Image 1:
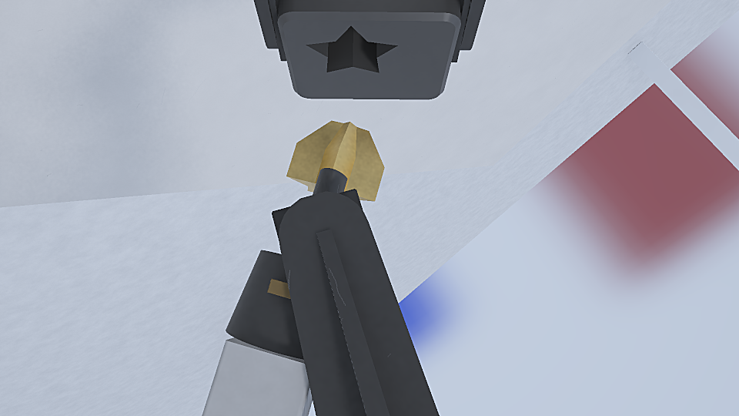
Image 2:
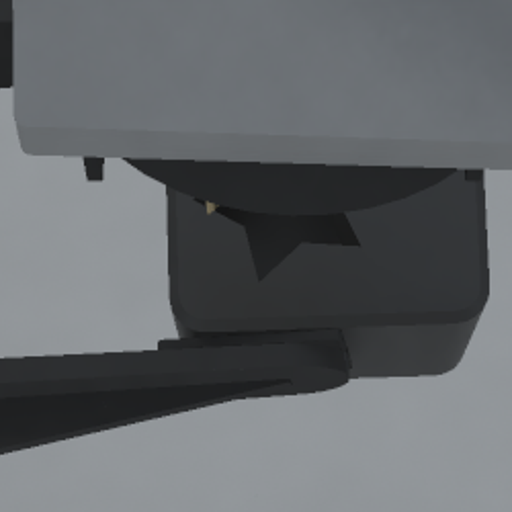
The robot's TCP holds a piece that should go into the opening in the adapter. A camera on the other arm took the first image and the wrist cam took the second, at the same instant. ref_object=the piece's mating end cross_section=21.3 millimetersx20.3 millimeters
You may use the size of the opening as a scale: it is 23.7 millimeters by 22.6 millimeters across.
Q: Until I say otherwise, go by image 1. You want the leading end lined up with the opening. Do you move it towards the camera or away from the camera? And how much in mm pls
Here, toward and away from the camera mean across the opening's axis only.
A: away, 6 mm

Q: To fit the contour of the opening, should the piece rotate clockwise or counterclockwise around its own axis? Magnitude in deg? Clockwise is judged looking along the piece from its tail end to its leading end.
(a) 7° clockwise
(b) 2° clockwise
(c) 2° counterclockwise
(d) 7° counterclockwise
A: c

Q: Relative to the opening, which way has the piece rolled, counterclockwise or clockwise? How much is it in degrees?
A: clockwise, 2°

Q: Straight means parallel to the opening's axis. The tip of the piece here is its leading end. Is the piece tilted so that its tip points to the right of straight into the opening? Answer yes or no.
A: yes

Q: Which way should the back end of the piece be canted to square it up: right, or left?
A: It should be canted right.

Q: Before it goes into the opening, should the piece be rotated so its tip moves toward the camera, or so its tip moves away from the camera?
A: It should be rotated so its tip moves away from the camera.

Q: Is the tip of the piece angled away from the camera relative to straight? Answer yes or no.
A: no
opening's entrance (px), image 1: [352, 53]
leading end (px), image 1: [350, 127]
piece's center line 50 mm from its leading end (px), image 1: [289, 332]
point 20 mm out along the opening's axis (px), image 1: [350, 123]
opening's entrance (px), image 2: [284, 196]
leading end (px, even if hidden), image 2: [231, 129]
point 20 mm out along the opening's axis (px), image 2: [284, 140]
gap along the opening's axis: 24 mm
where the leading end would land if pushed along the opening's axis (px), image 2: [237, 197]
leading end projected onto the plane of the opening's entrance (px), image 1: [351, 39]

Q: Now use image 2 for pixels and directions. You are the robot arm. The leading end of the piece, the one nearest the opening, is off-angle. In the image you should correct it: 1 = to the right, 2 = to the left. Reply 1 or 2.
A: 1

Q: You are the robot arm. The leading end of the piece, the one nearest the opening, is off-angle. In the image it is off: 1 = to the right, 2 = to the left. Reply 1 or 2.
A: 2
